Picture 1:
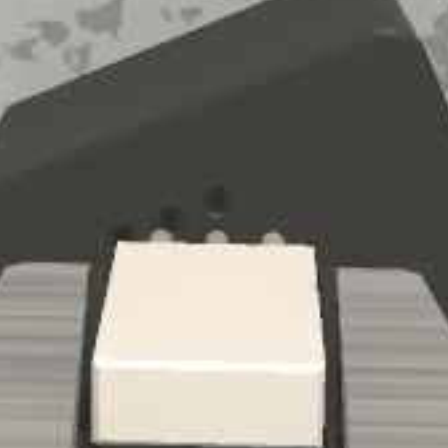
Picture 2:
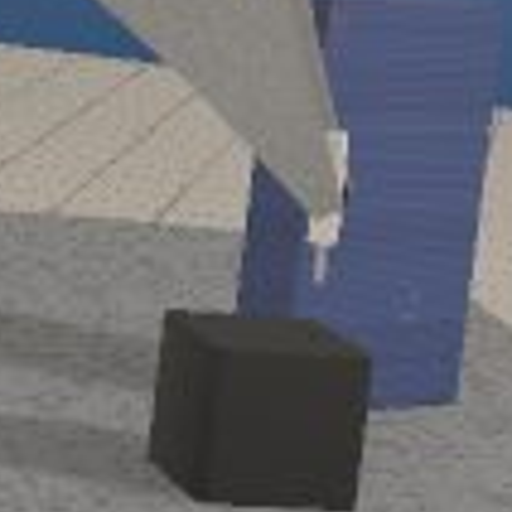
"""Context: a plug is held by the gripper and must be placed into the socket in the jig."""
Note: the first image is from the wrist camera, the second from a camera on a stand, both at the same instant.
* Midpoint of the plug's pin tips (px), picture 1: (217, 241)
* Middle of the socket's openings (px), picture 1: (169, 221)
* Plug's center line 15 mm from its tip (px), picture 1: (212, 326)
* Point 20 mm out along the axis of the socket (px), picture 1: (162, 318)
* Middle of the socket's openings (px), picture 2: (304, 332)
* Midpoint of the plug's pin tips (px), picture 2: (319, 280)
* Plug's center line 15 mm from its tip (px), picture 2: (327, 196)
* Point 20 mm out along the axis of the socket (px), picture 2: (317, 221)
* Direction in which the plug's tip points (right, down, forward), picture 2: [-0.09, 0.99, 0.08]
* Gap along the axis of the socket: 10.1 mm
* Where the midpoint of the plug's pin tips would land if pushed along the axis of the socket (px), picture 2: (312, 336)
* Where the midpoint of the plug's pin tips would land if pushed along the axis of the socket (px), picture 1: (216, 197)
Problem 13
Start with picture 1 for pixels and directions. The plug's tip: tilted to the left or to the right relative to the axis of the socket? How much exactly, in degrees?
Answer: 1.1° right
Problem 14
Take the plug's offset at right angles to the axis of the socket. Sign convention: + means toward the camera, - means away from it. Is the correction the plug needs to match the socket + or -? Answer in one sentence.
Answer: The correction is -.
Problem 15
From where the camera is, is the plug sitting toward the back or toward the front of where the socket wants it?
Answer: front
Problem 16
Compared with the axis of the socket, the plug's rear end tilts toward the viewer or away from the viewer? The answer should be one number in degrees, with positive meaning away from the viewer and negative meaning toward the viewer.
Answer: 1.4
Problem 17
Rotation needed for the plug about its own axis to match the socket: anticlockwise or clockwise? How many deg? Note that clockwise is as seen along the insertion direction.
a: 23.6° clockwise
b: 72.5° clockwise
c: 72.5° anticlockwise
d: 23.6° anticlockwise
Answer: d
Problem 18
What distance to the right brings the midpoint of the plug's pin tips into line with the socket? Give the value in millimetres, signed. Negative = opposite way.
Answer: -3.1
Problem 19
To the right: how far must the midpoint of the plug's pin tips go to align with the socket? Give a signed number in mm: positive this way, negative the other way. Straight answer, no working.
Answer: -3.1
